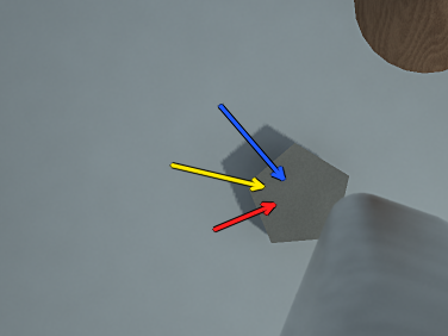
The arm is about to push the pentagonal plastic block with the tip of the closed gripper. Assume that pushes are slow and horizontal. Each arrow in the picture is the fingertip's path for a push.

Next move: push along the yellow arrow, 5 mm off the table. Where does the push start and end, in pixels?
From (172, 165) to (262, 186)

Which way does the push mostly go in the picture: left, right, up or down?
right

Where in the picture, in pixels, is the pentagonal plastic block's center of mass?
(297, 195)

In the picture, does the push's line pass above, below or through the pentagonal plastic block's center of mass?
Through it

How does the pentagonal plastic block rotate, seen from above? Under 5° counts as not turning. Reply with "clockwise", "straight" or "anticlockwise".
straight
